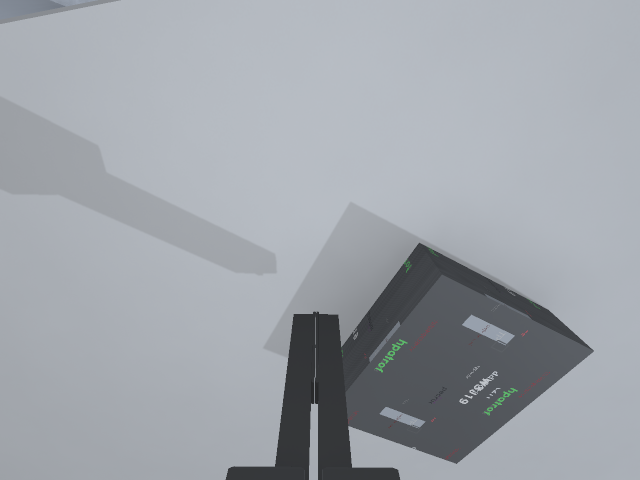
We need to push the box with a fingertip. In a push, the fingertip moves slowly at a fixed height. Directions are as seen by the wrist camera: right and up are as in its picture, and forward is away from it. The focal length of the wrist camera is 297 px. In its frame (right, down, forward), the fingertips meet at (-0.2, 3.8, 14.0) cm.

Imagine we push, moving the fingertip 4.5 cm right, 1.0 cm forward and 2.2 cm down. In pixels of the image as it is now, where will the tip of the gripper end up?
(404, 359)

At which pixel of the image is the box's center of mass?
(439, 362)

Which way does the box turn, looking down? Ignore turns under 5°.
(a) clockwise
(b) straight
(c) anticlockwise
b
